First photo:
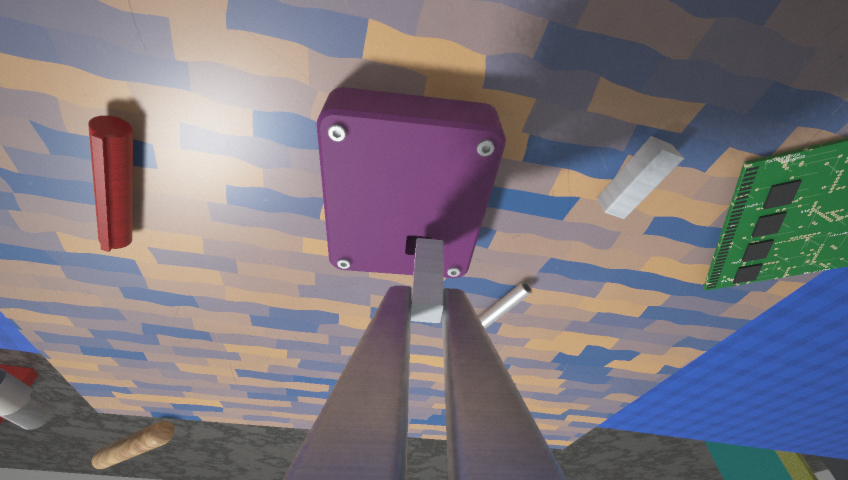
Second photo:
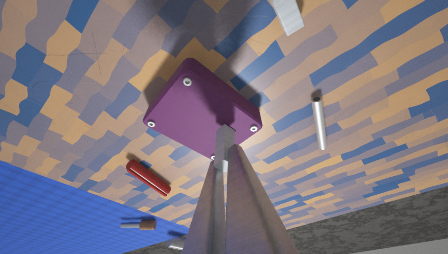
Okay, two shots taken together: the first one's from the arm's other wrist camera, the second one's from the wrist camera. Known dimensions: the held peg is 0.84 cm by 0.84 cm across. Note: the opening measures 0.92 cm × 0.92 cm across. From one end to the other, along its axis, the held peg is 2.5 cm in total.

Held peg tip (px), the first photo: [428, 248]
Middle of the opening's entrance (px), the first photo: [419, 246]
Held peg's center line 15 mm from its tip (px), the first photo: [427, 285]
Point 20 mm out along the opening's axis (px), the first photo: [418, 293]
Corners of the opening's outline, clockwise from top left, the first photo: [406, 234], [434, 237], [431, 256], [404, 254]
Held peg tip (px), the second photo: [225, 130]
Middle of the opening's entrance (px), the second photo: [226, 131]
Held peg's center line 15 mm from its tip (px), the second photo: [224, 150]
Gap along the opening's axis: 4 mm
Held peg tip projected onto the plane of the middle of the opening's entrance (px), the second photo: [225, 126]
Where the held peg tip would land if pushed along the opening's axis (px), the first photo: [428, 239]
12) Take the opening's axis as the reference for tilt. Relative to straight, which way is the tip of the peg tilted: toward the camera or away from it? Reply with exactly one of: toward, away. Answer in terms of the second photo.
toward
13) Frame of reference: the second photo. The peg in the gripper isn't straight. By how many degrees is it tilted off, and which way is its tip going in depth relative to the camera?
2°, tip toward the camera
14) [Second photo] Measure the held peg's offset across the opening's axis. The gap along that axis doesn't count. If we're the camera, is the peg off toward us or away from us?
toward us
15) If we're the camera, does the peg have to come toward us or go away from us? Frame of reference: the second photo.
away from us
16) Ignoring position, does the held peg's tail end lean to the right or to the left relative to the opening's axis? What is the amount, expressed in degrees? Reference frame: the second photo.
Left, 1°
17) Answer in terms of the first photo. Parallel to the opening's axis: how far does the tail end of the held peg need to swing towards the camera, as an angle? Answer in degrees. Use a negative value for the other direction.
0
